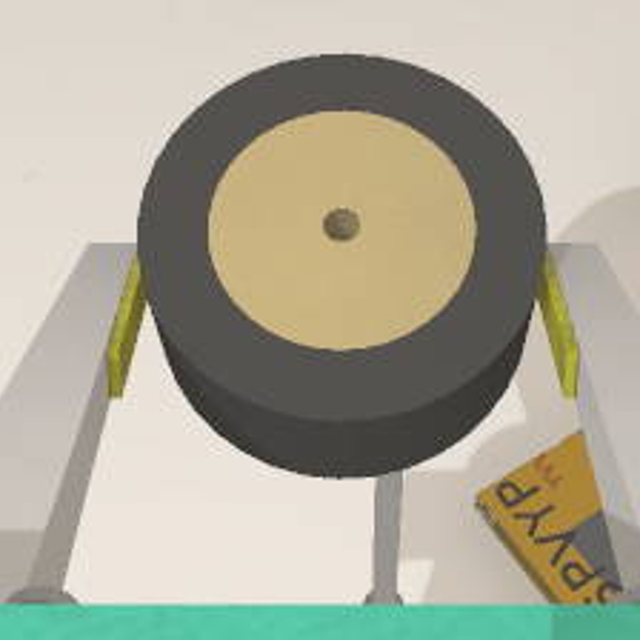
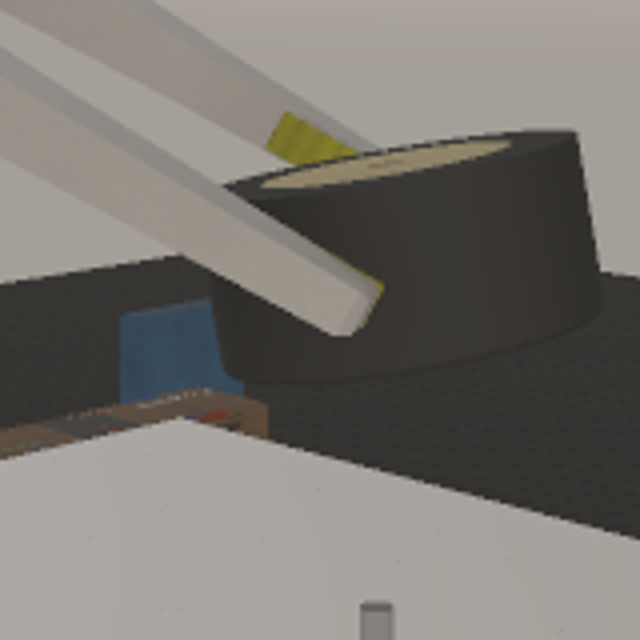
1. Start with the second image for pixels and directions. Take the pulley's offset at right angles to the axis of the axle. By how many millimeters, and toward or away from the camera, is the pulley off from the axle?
5.2 mm away from the camera.

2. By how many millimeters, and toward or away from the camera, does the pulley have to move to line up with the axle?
5.2 mm toward the camera.

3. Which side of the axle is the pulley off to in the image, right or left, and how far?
Right, 4.0 mm

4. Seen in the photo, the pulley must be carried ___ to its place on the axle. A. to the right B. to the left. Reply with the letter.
B

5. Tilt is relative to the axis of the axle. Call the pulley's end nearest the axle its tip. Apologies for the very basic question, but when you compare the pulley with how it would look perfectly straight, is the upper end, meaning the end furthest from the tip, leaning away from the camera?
Yes

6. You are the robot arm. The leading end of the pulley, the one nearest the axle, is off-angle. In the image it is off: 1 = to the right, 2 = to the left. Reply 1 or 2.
1

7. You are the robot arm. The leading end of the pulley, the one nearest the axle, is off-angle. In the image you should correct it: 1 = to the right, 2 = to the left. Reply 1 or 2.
2

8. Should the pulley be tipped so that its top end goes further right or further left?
right
